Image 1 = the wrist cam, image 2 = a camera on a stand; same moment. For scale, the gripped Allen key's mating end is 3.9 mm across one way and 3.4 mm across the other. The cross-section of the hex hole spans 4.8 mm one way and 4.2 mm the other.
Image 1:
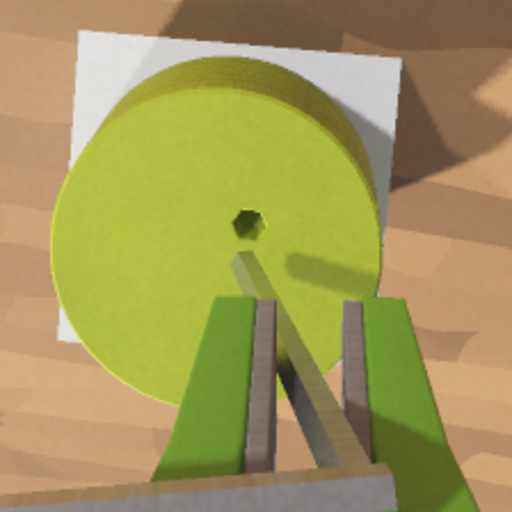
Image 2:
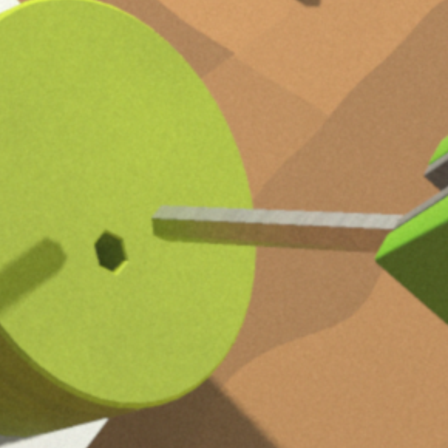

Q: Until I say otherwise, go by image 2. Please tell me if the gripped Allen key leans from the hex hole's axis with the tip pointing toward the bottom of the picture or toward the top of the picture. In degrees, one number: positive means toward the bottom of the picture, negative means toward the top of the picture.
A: -15
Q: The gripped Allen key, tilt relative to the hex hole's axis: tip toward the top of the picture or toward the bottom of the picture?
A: up
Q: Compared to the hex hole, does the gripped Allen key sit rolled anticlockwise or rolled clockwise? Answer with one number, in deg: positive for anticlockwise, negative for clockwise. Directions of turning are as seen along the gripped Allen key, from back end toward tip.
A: 5
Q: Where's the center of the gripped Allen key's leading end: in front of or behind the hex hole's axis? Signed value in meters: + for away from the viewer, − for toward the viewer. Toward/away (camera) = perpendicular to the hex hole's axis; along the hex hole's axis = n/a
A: -0.0007
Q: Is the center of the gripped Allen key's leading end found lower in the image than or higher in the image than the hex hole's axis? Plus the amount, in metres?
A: higher, 0.0012 m
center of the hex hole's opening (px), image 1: [249, 225]
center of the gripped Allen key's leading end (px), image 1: [244, 263]
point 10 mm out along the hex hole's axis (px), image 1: [244, 256]
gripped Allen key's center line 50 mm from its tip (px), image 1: [311, 397]
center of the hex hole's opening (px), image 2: [111, 252]
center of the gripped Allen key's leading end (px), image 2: [162, 223]
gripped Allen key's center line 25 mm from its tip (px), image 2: [343, 232]
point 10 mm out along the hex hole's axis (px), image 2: [174, 230]
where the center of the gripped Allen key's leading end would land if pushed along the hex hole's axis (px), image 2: [103, 243]
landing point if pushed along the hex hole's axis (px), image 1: [249, 234]
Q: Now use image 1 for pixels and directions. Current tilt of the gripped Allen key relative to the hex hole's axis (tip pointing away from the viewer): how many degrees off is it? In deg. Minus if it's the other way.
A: 13
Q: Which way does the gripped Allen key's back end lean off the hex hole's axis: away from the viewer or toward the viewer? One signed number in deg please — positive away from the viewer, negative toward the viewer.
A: -13
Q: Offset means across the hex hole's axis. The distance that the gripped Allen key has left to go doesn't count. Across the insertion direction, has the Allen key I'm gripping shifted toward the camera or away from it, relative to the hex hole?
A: It has shifted away from the camera.
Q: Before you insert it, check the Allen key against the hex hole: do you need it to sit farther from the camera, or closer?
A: Closer
